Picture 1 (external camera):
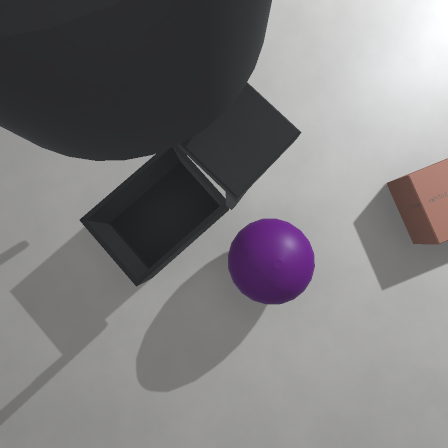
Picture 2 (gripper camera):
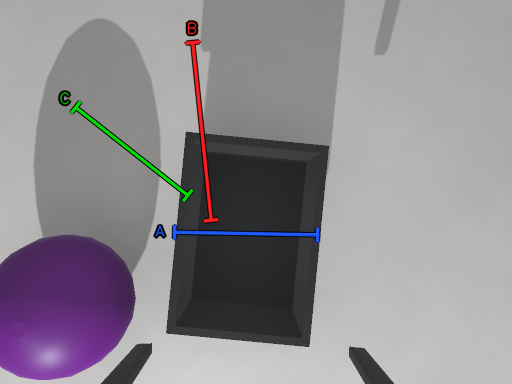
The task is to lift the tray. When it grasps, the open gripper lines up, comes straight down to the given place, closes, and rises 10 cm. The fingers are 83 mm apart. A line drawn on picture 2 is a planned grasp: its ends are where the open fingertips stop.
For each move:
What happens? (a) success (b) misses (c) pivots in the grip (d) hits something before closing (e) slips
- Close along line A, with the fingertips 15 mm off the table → a
